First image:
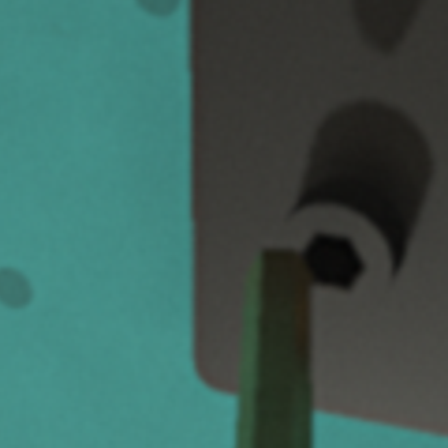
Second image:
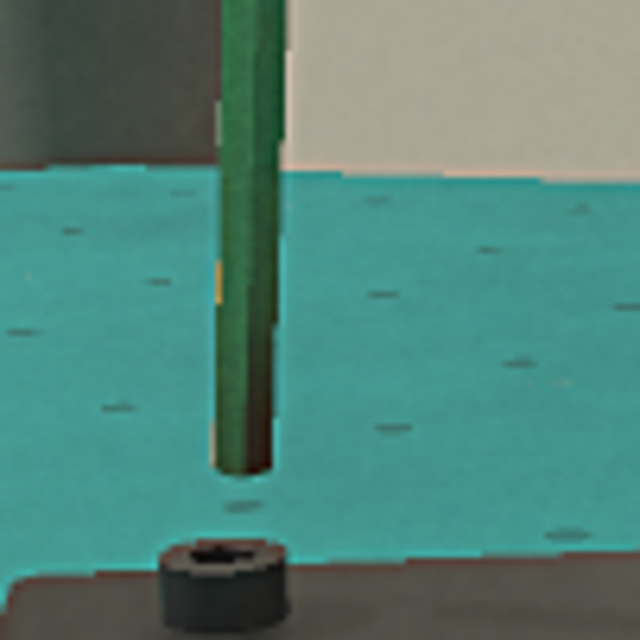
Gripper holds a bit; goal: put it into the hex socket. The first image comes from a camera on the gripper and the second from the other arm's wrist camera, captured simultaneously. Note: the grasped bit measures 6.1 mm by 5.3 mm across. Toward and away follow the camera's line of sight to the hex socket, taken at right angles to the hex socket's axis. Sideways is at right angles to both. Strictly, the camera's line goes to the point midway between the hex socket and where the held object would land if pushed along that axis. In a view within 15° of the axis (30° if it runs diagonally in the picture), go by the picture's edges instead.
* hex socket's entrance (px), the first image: (332, 262)
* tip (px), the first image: (278, 273)
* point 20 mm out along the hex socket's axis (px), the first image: (267, 367)
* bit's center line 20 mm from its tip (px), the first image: (275, 375)
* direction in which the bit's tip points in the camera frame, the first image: [0.00, -0.57, 0.82]
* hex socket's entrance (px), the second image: (222, 554)
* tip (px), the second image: (242, 465)
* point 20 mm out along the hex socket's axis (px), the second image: (210, 335)
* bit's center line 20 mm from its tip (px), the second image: (247, 265)
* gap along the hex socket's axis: 7.5 mm
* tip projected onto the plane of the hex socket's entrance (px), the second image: (246, 545)
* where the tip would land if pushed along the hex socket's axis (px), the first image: (302, 236)
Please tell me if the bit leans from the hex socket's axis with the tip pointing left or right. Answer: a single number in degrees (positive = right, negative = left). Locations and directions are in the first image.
-13
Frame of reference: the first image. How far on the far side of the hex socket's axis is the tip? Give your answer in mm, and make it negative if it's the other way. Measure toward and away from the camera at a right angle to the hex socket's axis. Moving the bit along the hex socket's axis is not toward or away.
-0.6
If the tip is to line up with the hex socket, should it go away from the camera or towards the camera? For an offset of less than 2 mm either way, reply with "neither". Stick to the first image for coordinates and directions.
neither
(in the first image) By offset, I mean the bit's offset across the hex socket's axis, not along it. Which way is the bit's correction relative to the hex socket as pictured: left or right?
Right
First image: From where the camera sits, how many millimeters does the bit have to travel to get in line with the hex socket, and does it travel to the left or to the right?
3.7 mm, to the right
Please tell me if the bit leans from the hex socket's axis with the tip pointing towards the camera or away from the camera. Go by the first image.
away
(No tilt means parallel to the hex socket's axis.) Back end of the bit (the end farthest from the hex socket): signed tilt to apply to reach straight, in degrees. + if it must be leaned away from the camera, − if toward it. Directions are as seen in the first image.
12°
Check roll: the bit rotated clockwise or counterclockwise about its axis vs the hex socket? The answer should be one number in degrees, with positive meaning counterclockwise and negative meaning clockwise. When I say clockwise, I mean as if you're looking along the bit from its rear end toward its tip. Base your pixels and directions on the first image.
2
